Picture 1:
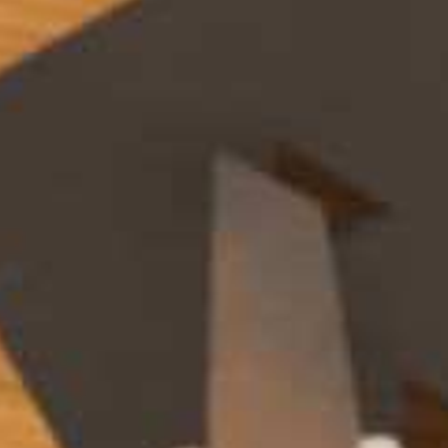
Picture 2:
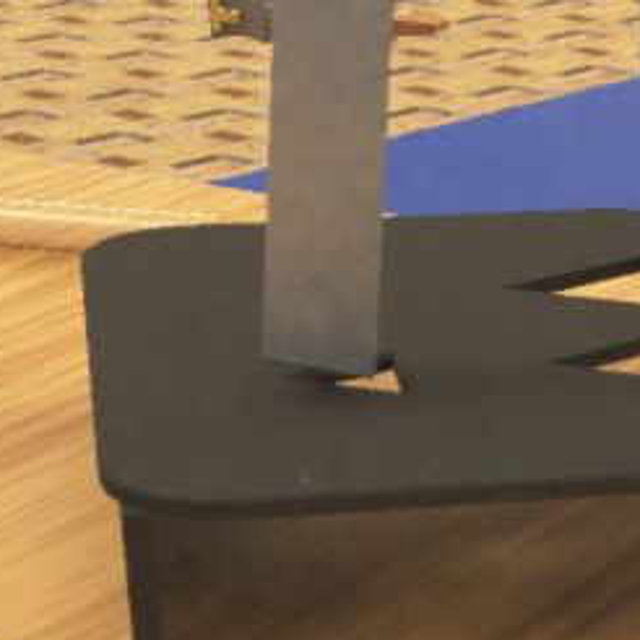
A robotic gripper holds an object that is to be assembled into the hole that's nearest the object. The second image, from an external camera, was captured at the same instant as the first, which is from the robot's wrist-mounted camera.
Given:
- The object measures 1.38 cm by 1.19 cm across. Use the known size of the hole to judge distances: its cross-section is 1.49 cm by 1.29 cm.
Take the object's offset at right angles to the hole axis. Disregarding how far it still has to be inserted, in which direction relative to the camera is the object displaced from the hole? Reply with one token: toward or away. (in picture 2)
toward
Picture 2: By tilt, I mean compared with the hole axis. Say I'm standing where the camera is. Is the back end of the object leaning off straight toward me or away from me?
Away
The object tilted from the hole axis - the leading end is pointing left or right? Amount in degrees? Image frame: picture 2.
Left, 5°
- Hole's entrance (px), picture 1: [311, 209]
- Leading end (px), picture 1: [252, 207]
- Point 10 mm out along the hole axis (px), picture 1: [307, 234]
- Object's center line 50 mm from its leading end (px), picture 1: [260, 411]
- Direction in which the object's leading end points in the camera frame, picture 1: [-0.02, -0.10, 0.99]
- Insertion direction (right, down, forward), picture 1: [0.07, -0.04, 1.00]
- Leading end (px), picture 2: [331, 363]
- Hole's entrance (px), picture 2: [363, 372]
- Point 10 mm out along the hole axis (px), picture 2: [359, 289]
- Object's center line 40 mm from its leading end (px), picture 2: [347, 5]
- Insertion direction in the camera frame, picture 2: [-0.03, 0.90, 0.44]
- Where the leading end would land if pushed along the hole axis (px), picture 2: [333, 388]
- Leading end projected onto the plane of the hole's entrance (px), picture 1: [254, 200]
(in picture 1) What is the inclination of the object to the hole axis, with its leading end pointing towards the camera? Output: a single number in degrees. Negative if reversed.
2
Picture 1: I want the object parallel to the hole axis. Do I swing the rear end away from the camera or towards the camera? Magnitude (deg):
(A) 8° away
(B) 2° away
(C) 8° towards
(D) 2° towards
D
